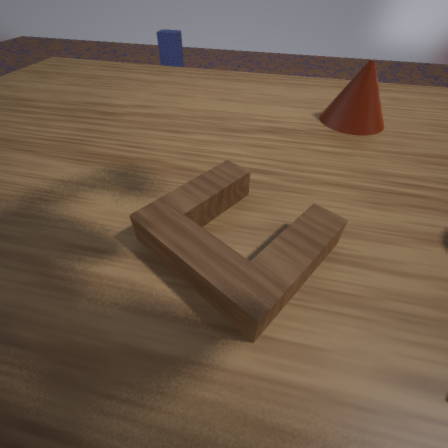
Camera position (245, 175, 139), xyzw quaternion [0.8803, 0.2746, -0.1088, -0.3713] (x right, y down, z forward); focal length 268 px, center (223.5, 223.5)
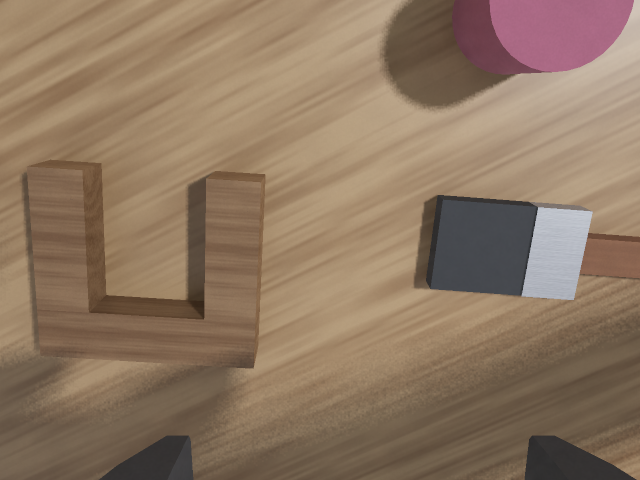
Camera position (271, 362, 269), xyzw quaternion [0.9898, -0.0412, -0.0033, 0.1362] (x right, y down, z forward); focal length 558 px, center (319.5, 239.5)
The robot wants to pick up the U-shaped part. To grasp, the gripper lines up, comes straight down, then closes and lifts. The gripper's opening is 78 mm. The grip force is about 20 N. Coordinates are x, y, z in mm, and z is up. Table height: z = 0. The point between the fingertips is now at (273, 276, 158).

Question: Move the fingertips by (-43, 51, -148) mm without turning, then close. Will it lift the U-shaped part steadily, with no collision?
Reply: Yes.
